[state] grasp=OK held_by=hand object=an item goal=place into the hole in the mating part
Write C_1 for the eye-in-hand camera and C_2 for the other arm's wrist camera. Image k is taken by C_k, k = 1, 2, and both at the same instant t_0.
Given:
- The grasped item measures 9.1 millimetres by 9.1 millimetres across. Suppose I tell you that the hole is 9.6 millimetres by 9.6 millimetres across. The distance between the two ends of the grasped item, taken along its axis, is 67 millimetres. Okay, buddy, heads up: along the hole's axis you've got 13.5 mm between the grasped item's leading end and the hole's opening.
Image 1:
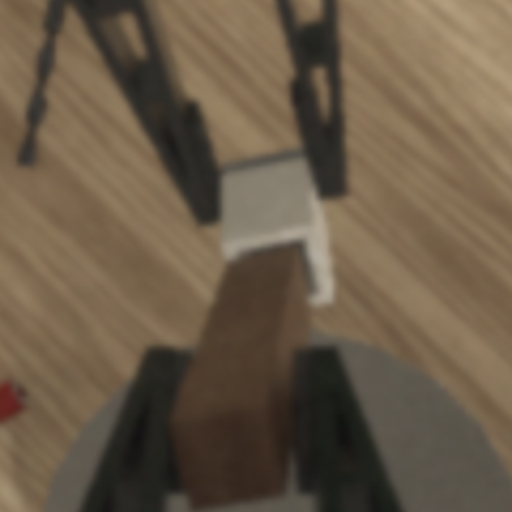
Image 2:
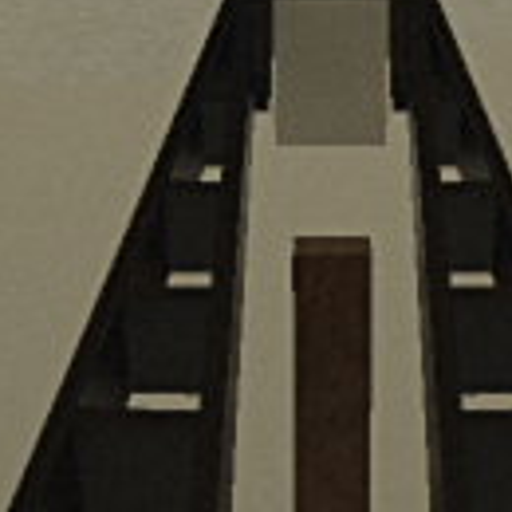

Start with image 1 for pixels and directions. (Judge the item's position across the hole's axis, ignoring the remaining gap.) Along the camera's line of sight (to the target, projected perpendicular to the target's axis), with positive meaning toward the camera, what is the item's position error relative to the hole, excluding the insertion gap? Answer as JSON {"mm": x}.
{"mm": 6.6}
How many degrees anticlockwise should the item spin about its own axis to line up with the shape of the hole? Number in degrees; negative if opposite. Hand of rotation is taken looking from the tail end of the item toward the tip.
0
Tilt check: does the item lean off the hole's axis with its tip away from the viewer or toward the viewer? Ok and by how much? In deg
away, 19°
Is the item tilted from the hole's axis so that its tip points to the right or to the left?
right
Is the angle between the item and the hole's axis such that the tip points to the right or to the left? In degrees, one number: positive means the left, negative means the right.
-4
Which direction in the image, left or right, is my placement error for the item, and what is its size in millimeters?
Left, 1.1 mm
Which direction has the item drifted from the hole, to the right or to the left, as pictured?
It has drifted to the left.
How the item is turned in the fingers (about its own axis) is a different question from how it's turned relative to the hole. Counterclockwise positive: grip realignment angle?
-13°
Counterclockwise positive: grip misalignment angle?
+13°
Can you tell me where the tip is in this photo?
[270, 286]
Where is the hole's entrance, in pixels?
[278, 273]
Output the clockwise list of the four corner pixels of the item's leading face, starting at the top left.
[227, 259], [297, 245], [312, 313], [243, 327]
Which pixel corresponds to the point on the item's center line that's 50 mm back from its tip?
[241, 404]
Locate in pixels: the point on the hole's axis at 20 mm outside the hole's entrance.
[281, 357]
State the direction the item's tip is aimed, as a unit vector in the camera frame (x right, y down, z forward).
[0.08, -0.04, 1.00]
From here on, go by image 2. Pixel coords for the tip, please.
[332, 245]
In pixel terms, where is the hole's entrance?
[330, 120]
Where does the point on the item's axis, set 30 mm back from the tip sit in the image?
[331, 478]
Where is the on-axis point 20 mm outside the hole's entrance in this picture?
[330, 260]
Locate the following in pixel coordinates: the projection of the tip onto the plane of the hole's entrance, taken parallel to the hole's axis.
[332, 148]
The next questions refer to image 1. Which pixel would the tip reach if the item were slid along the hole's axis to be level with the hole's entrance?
[267, 232]
